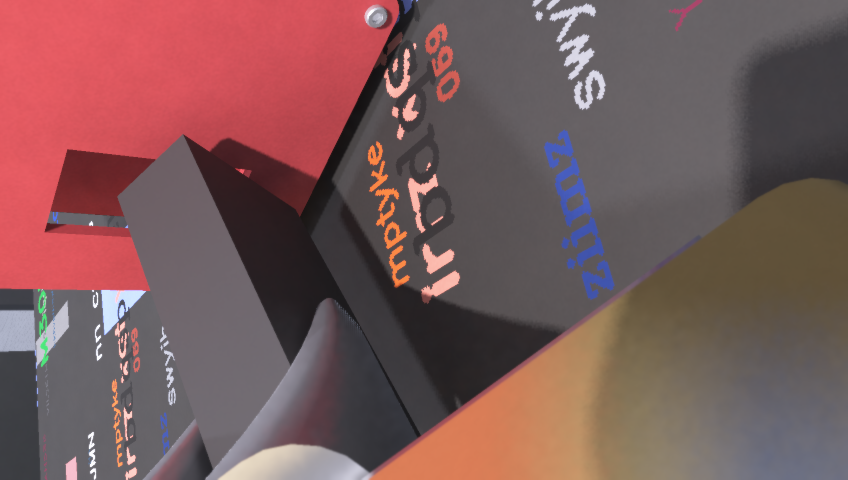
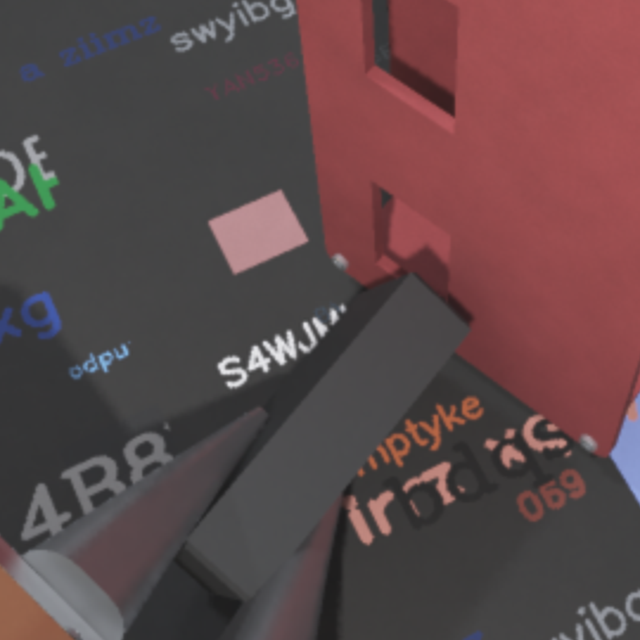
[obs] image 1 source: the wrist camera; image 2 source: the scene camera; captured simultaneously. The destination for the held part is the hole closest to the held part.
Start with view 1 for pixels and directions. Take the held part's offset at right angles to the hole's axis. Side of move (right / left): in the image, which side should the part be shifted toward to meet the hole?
Left
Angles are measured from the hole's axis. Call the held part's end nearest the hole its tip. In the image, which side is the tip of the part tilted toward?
Left
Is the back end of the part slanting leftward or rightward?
It slants rightward.
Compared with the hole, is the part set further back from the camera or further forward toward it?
Further forward
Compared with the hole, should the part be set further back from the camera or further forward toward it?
Further back
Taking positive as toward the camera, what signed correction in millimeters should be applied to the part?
-1.3 mm
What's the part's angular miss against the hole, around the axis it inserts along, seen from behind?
28 degrees clockwise
